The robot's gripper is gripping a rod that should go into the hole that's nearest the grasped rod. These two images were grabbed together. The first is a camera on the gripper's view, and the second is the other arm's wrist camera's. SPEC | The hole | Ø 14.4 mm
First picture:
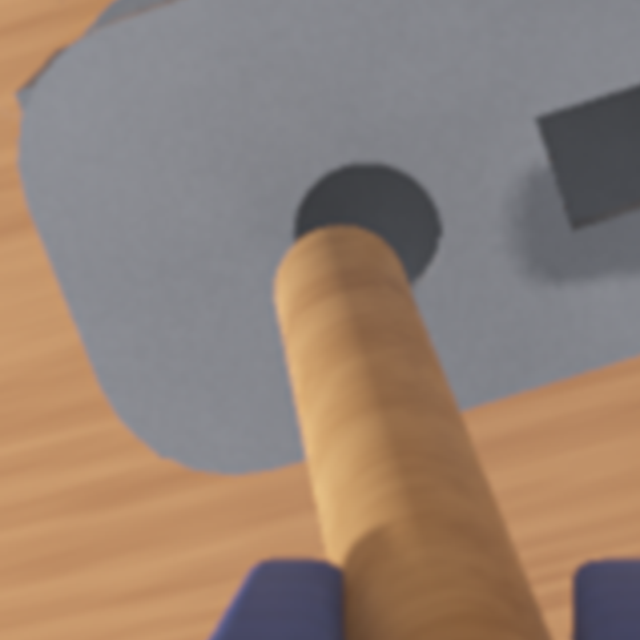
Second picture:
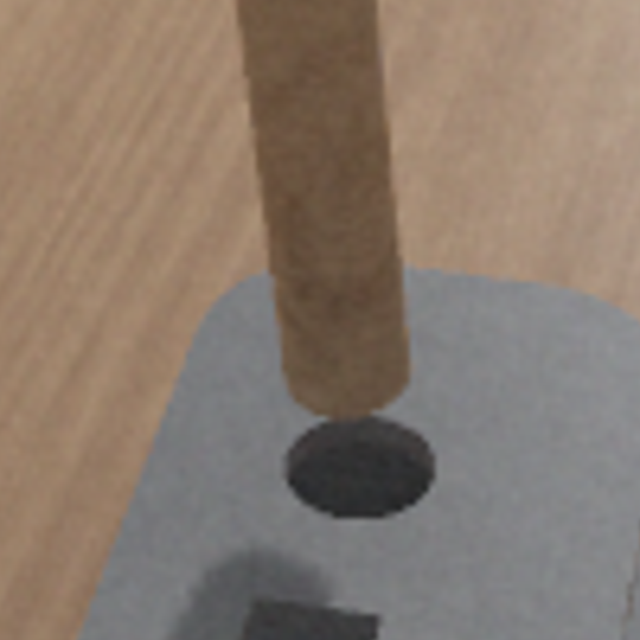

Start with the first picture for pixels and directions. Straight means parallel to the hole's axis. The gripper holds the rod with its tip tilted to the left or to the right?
The tip is tilted to the left.

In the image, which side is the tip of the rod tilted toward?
Left

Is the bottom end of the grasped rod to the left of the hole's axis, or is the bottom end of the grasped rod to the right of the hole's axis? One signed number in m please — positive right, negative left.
-0.0017

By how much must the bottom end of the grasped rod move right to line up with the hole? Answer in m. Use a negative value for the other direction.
0.0017

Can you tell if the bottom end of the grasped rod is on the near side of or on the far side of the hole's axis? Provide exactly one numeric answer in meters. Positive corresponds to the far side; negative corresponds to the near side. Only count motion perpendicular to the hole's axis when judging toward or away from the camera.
0.0030

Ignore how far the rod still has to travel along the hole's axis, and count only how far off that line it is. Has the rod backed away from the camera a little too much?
Yes
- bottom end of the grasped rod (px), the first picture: [340, 289]
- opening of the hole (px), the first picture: [367, 234]
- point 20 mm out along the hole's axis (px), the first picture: [358, 297]
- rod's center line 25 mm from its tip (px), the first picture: [367, 380]
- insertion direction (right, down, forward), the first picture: [0.00, -0.33, 0.94]
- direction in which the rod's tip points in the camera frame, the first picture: [-0.14, -0.34, 0.93]
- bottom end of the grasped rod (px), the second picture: [347, 370]
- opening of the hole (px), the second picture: [360, 466]
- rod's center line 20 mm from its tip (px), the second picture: [330, 219]
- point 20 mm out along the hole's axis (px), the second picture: [360, 302]
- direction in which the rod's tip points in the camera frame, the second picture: [0.06, 0.76, 0.65]
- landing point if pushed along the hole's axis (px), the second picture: [347, 443]
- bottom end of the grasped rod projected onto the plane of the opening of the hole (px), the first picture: [345, 261]

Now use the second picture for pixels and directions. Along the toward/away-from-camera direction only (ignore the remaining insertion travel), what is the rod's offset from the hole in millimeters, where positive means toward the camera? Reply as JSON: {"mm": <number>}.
{"mm": -3.2}

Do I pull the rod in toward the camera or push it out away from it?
Pull it in toward the camera, 3.2 mm.
